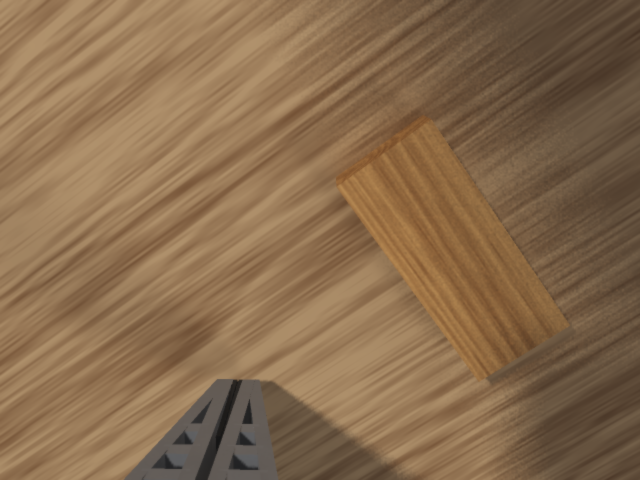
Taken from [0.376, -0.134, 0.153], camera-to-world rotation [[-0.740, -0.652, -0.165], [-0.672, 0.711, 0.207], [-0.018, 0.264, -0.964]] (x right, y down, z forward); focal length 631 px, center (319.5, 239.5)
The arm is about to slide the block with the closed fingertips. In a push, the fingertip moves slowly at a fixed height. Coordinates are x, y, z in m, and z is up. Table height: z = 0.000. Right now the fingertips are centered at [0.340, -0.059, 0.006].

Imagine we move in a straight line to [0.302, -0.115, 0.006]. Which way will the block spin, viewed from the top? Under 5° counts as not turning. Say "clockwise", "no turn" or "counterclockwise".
counterclockwise
